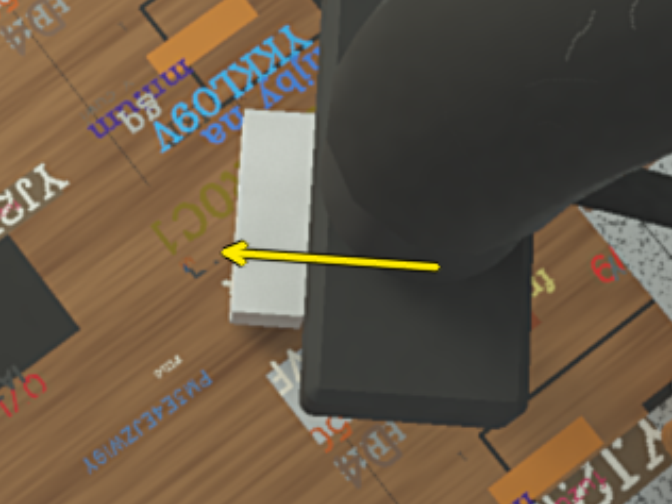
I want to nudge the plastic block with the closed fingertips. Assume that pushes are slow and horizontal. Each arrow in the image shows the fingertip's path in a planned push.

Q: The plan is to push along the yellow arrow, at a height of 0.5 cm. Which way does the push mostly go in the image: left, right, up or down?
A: left

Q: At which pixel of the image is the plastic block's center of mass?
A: [272, 219]

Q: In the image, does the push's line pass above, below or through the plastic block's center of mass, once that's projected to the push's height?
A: Below it

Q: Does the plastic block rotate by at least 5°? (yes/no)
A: yes
